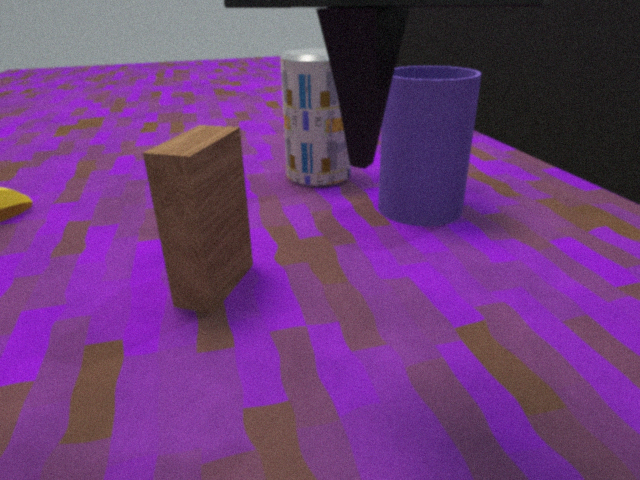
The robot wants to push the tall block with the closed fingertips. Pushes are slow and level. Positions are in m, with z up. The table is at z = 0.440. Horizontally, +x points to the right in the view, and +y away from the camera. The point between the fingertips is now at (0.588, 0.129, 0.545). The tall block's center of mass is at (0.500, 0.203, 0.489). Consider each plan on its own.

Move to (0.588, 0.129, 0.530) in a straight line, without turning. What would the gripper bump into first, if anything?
Nothing

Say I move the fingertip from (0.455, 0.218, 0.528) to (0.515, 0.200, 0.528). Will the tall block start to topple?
Yes.

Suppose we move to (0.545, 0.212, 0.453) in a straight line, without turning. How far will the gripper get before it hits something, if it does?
About 0.096 m

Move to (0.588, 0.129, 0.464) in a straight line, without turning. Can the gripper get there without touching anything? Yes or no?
Yes
